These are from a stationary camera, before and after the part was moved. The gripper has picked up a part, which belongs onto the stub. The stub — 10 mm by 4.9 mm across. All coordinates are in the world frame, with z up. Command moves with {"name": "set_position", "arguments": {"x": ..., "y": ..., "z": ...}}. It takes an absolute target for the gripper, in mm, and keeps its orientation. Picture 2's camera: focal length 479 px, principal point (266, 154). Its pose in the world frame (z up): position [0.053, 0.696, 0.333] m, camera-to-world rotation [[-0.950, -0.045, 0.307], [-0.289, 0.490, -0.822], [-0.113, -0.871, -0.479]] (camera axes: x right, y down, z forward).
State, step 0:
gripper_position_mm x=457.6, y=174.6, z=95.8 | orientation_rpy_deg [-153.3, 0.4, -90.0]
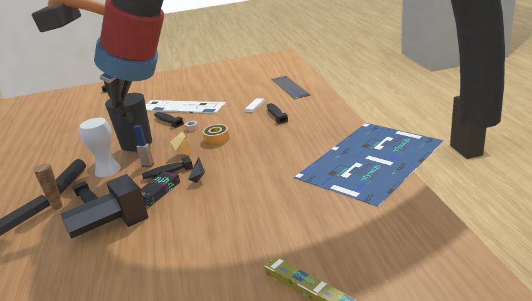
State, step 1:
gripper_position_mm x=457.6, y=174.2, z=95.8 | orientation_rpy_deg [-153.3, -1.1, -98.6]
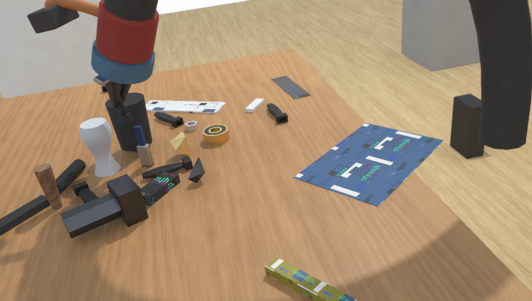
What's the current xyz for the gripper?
x=457.6, y=174.2, z=95.8
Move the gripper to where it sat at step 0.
{"name": "set_position", "arguments": {"x": 457.6, "y": 174.6, "z": 95.8}}
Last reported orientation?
[-153.3, -1.1, -98.6]
